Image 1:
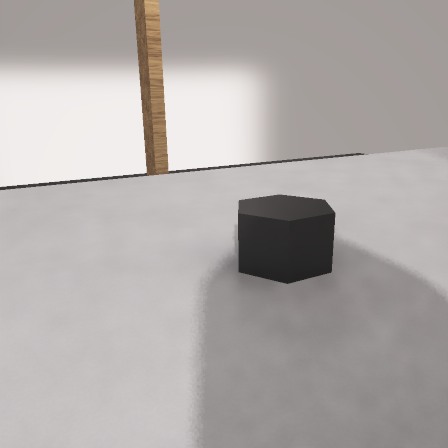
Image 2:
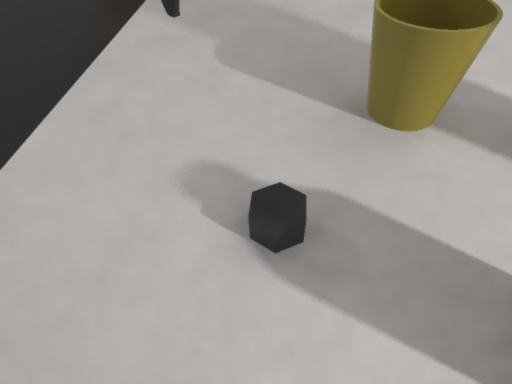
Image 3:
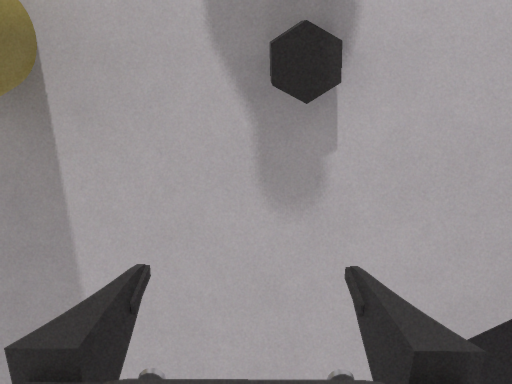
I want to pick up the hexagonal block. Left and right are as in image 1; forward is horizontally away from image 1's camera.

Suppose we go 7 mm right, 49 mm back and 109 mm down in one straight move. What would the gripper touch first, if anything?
The hexagonal block
